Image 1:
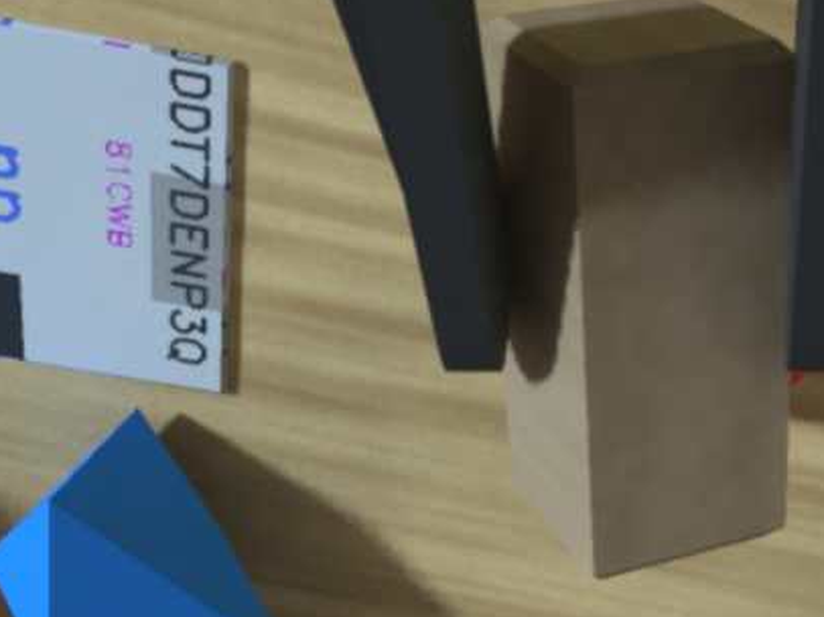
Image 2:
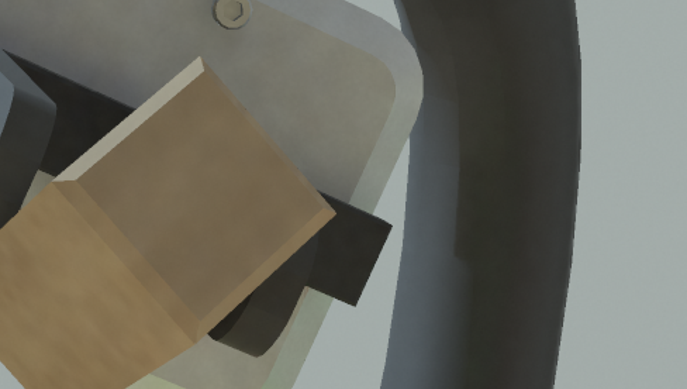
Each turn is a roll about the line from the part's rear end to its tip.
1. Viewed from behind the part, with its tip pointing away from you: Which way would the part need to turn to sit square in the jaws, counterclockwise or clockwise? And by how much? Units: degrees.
clockwise, 27.2°
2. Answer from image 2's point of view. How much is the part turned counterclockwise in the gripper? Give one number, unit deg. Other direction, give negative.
-27.2
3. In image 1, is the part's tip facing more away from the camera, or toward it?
away
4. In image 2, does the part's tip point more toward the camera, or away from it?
toward
